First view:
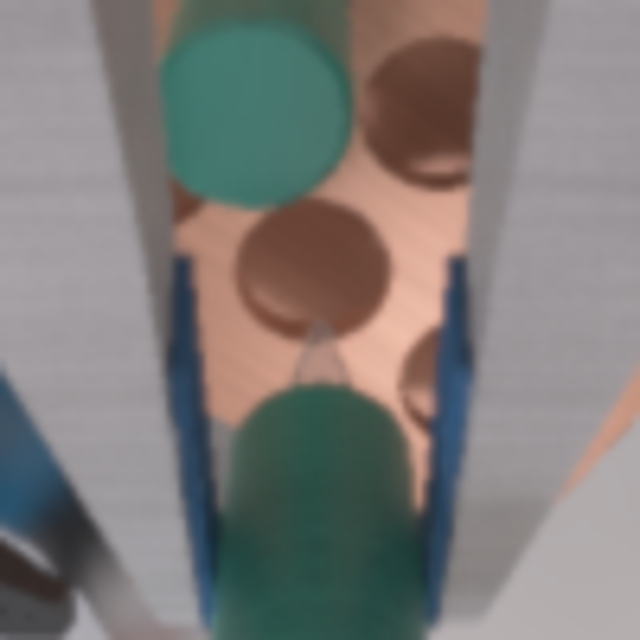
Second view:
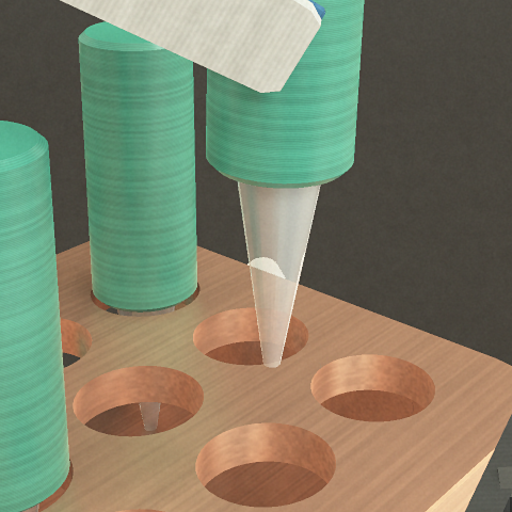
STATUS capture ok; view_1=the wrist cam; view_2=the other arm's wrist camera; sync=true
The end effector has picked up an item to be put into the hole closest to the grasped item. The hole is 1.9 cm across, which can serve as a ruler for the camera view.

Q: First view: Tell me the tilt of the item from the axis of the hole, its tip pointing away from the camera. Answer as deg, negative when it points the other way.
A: -2

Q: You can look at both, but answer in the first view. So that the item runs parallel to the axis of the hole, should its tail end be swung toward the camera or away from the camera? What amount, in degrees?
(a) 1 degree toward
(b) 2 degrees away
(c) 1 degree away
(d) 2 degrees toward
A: d

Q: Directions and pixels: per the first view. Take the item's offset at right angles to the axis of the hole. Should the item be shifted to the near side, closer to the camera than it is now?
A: Yes

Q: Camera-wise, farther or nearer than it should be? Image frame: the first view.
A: Farther
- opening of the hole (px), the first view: (313, 272)
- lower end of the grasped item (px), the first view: (321, 329)
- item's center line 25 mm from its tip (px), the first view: (320, 442)
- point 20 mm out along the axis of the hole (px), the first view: (312, 344)
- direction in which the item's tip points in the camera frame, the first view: [0.00, -0.57, 0.82]
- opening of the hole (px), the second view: (266, 462)
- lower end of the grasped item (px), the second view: (271, 363)
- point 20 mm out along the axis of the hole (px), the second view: (266, 331)
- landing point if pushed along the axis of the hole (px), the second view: (271, 458)
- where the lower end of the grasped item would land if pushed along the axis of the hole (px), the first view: (321, 277)
